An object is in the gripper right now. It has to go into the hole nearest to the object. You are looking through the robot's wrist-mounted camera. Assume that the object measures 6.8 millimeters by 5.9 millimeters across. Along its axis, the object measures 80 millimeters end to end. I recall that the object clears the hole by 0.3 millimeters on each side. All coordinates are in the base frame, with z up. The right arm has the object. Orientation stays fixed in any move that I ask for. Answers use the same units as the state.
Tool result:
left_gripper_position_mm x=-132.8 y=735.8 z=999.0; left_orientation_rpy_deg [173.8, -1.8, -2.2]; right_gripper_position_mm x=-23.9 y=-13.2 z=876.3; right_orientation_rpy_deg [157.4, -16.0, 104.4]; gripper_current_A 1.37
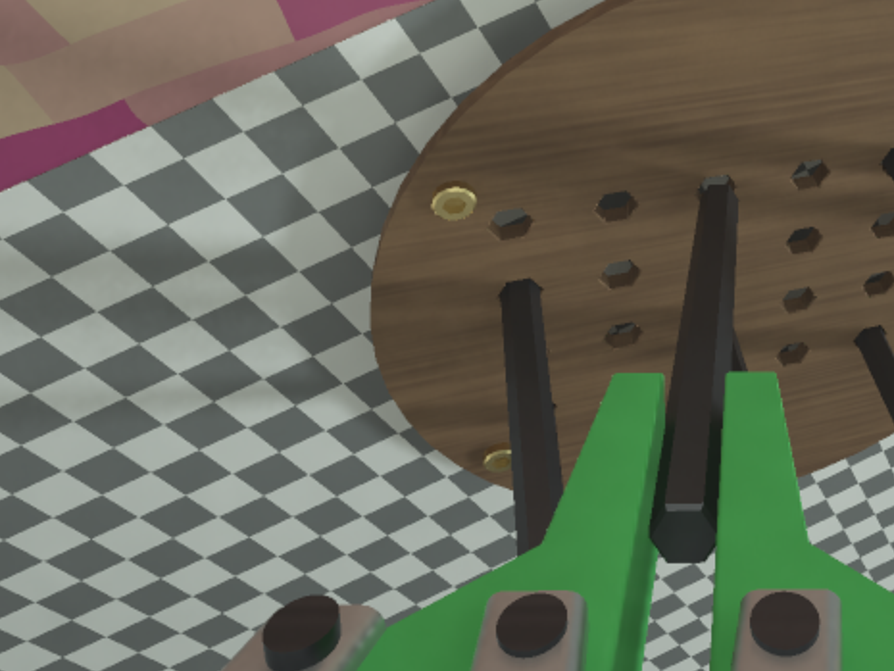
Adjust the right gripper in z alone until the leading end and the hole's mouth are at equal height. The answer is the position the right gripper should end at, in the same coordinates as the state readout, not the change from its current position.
x=-23.9 y=-13.2 z=873.8
